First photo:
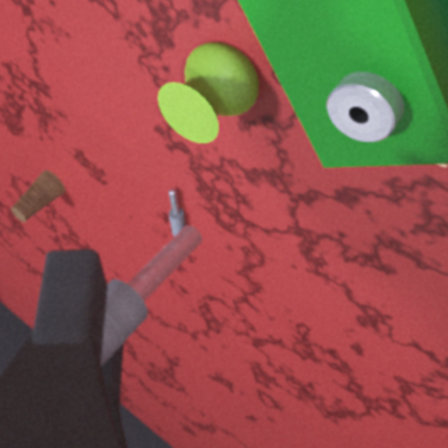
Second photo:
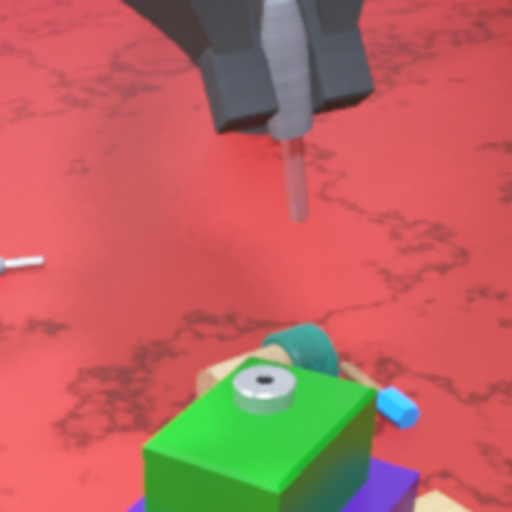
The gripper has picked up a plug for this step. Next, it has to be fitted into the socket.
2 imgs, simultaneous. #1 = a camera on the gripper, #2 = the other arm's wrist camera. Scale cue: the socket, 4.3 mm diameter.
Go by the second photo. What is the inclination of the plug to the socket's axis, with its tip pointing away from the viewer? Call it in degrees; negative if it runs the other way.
4.8

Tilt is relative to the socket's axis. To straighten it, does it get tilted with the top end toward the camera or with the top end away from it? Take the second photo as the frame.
Top away

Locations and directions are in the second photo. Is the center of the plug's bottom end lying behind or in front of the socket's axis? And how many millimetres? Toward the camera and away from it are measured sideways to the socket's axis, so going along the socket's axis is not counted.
9.2 mm in front

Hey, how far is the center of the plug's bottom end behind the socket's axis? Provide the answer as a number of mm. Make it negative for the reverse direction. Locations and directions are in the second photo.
-9.2

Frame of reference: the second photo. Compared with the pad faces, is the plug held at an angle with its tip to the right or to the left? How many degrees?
9.4° right

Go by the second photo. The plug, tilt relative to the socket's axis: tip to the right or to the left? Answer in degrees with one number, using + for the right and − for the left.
7.9

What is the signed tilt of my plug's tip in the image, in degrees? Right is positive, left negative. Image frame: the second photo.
7.9°
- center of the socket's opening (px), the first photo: (358, 115)
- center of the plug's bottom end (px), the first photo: (194, 233)
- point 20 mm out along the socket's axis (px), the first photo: (310, 178)
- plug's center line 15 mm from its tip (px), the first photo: (140, 287)
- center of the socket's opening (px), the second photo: (265, 380)
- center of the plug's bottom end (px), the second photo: (299, 219)
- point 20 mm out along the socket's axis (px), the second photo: (268, 299)
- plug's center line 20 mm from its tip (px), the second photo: (290, 119)
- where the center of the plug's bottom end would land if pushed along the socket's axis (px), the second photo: (288, 401)
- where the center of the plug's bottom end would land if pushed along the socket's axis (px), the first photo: (310, 96)
